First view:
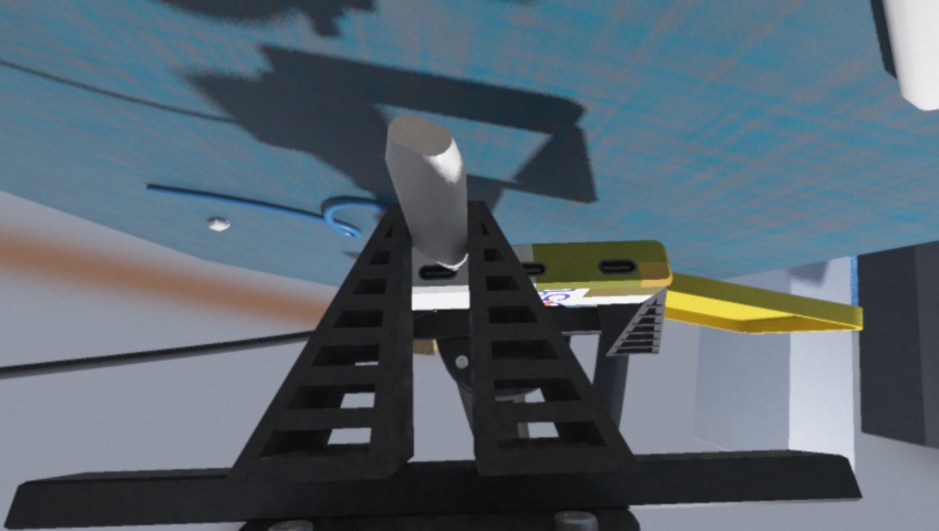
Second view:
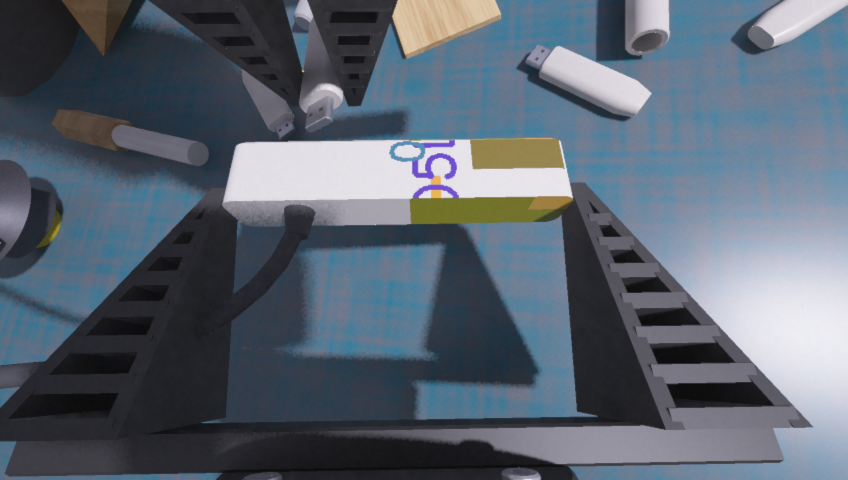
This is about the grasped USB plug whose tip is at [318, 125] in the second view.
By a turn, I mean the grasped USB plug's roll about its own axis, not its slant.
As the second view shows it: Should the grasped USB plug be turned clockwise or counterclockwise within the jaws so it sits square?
Clockwise
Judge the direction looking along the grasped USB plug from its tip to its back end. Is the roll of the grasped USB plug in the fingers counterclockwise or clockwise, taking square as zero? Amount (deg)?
Counterclockwise, 31 deg
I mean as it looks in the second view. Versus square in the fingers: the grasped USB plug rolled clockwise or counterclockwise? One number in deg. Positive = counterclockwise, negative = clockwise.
31
